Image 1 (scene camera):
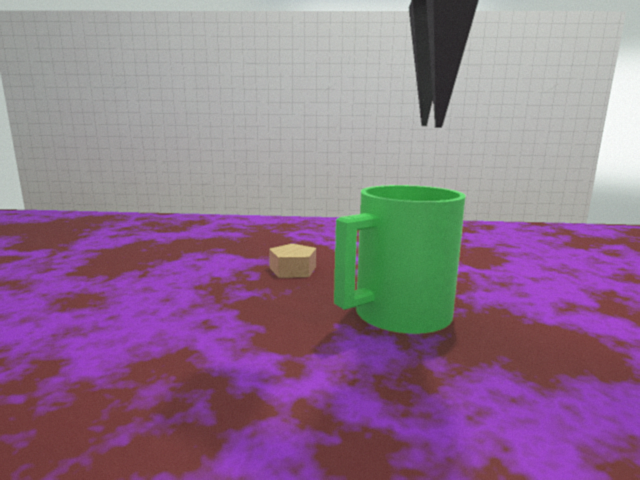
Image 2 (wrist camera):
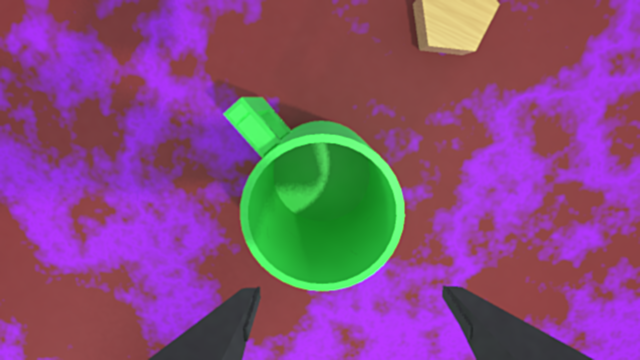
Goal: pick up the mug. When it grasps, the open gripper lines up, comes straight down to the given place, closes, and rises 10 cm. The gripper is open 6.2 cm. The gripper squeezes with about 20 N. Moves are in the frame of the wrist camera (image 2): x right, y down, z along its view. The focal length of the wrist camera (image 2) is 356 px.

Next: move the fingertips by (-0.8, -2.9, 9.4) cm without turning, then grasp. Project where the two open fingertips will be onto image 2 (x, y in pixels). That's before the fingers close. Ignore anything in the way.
(273, 195) and (376, 194)

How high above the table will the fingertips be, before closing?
4.5 cm

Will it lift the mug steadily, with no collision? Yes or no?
No
